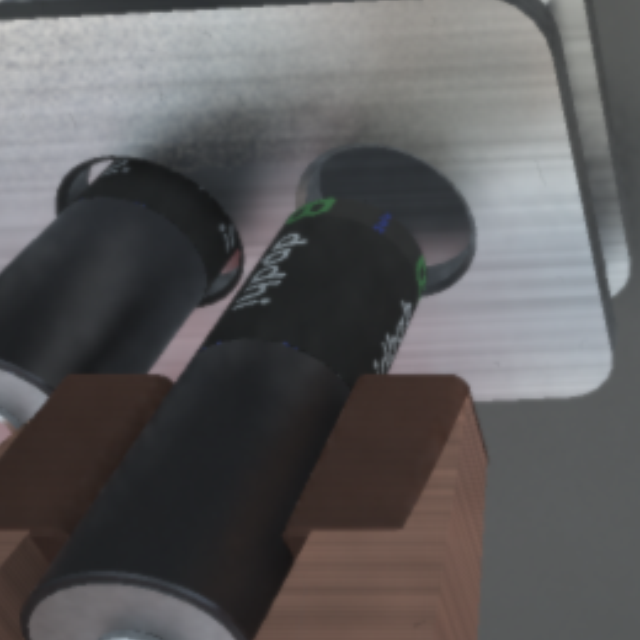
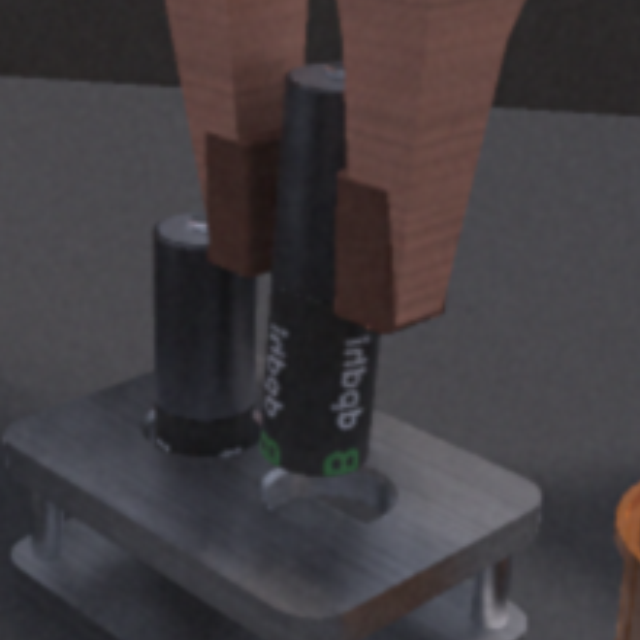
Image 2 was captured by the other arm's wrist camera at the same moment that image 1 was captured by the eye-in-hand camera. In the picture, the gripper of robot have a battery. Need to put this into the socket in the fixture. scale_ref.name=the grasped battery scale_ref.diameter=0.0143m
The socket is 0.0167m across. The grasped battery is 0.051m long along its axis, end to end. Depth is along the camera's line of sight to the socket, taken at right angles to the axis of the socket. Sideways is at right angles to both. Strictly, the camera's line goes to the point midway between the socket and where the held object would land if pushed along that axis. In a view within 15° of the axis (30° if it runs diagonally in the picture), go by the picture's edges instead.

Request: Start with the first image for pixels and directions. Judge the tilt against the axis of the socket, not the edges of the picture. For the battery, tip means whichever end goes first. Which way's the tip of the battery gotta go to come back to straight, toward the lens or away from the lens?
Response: Toward

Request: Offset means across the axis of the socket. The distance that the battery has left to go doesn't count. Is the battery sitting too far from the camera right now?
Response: Yes

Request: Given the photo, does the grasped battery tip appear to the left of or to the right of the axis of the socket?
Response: left

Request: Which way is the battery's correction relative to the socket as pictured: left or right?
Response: Right

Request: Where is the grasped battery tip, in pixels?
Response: [354, 260]

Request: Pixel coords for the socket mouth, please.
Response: [387, 224]

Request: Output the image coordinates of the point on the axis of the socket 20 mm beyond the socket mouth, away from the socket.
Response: [326, 337]

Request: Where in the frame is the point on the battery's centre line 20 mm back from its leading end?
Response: [290, 377]

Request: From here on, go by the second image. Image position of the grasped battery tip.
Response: [313, 452]

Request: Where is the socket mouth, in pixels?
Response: [329, 491]

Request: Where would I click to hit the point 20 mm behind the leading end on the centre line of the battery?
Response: [325, 312]

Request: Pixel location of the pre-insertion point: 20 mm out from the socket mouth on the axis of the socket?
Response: [335, 353]

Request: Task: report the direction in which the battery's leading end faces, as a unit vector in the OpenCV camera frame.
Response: [-0.05, 0.91, 0.41]

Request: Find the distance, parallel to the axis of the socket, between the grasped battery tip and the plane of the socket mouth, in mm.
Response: 5.3 mm

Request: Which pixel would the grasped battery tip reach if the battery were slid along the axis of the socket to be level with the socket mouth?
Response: [312, 487]

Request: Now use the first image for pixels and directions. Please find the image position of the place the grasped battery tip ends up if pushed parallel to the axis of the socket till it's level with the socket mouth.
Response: [369, 233]
